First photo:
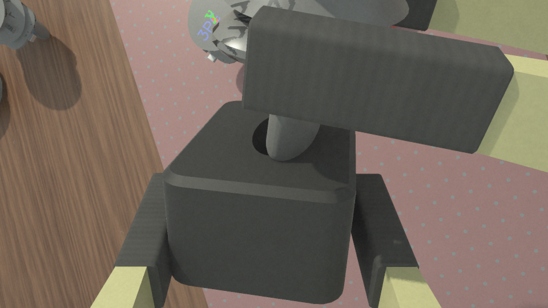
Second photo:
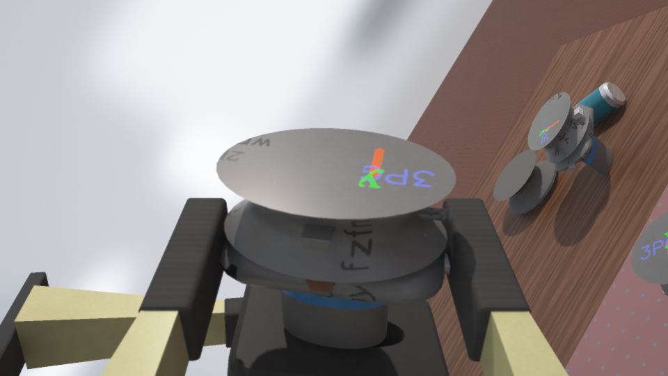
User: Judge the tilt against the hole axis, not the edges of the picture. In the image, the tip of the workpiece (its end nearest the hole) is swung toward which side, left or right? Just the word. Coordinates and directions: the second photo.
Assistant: right
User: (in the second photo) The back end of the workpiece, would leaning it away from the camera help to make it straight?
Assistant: Yes
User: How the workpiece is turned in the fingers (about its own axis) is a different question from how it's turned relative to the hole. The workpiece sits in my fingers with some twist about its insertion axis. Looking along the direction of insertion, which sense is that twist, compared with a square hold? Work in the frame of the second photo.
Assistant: Clockwise
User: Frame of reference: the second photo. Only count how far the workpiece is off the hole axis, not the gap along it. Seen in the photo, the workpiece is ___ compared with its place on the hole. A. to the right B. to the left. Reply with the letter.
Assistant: B
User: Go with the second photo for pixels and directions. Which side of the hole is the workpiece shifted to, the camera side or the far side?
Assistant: The camera side, 5.6 mm.
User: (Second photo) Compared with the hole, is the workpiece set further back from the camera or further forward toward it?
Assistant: Further forward
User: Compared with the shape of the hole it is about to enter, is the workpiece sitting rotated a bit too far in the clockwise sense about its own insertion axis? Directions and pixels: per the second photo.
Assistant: Yes
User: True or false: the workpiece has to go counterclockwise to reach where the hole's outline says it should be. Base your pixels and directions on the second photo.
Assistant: True.
